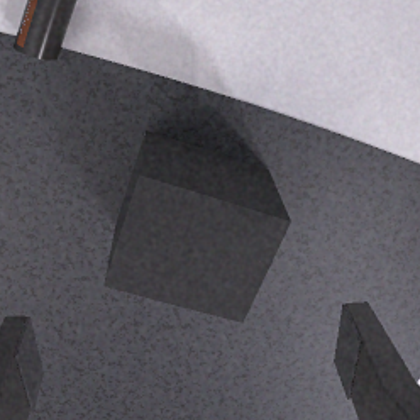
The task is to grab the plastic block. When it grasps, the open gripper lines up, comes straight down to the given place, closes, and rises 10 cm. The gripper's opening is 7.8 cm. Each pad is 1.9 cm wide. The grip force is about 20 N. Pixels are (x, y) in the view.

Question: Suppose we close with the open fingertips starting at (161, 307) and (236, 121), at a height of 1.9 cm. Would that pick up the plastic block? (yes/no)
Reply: yes
